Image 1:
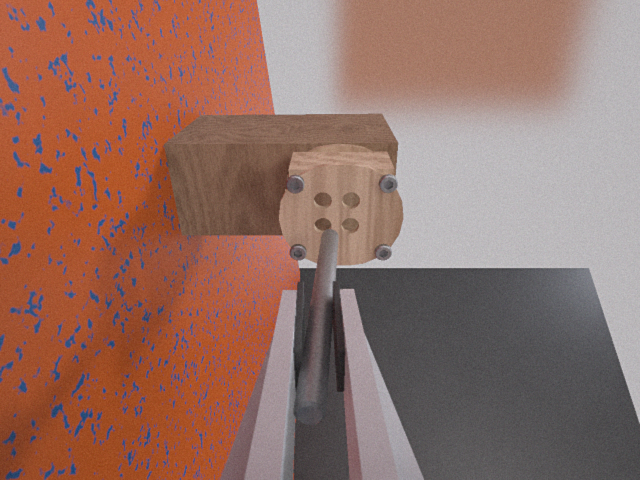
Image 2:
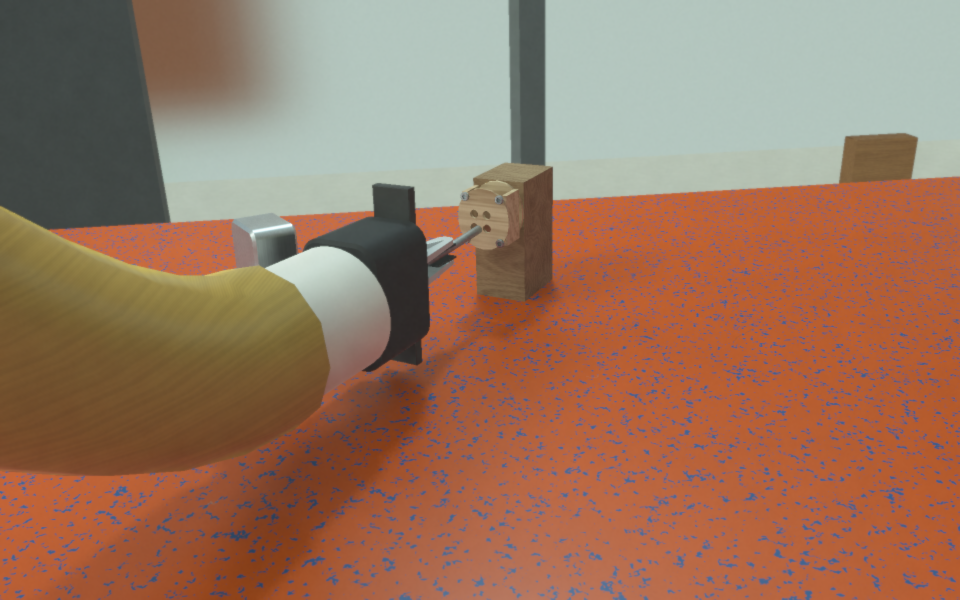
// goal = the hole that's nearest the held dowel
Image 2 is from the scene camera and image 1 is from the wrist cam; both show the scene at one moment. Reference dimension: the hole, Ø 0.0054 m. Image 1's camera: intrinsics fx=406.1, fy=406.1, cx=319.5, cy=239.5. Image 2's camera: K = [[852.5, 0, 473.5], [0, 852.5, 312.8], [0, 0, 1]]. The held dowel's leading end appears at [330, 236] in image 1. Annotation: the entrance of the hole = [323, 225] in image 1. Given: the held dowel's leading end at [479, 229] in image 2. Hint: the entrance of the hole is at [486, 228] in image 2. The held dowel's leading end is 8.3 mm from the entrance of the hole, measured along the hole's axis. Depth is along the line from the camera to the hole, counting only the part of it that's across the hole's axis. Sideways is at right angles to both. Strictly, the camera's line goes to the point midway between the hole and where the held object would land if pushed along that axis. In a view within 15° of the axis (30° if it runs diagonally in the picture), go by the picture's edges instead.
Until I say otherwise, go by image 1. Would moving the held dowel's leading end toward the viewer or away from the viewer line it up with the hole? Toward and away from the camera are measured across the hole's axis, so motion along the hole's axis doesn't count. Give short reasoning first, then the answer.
Image 1: tip at [330, 236], hole at [323, 225]
Image 2: tip at [479, 229], hole at [486, 228]
Let g be the gap along the axis, d the offset away from image 1's camera, and s the offset to the right in image 1
s ≈ 2.1 mm
In image 1 it looks 2.9 mm out along the axis: 0.45 g + 0.89 d - 0.02 s = 2.9
In image 2 it looks 4.0 mm out along the axis: 0.53 g - 0.7 d - 0.48 s = 4.0
Solving: g = 8.3 mm, d = -0.9 mm
So: away

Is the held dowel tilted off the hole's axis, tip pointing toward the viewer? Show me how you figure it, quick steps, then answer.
Tip at [330, 236]
50 mm back along its center line: [316, 355]
If it were straight, that would be at [331, 366]
The difference has a component of 10.5 px toward the viewer
At about 4.05 px/mm, that's 10.5 / 4.05 = 2.6 mm
Its back end leans asin(2.6 / 50) = 3° that way, so its tip points away from the viewer
So: no

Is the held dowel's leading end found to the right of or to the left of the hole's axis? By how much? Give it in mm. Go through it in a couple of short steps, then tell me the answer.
Tip at [330, 236], hole at [323, 225]
Gap along the axis ≈ 8.3 mm
Pushed straight in, it lands at [329, 223]
Its miss has a component of 6.9 px to the right
Scale that way ≈ 3.24 px/mm
Offset = 6.9 / 3.24 = 2.1 mm
So: right, 2.1 mm
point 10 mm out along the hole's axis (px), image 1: [322, 241]
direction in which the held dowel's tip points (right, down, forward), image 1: [0.07, -0.44, 0.90]
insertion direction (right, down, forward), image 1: [0.02, -0.48, 0.88]
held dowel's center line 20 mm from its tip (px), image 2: [461, 240]
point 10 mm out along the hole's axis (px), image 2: [479, 233]
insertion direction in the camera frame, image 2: [0.46, -0.35, 0.81]
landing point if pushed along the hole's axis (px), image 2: [485, 225]
